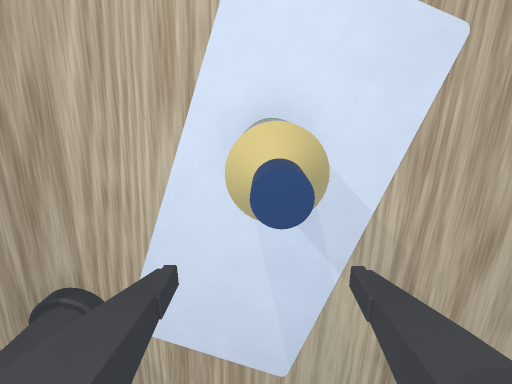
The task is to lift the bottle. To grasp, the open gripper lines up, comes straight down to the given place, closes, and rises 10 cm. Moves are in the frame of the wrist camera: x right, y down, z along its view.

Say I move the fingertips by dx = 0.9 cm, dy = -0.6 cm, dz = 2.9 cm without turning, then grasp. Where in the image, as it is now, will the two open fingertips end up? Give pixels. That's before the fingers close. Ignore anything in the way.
(209, 247) and (346, 247)

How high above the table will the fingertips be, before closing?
13.6 cm

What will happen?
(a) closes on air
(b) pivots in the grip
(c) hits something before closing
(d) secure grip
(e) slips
a

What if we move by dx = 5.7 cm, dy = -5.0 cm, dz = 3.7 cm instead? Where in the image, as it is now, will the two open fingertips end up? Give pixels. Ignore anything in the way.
(297, 165) and (428, 165)

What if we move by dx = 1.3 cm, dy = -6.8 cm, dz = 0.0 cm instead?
(208, 117) and (380, 115)

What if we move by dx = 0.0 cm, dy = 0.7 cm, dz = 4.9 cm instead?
(201, 262) and (321, 262)
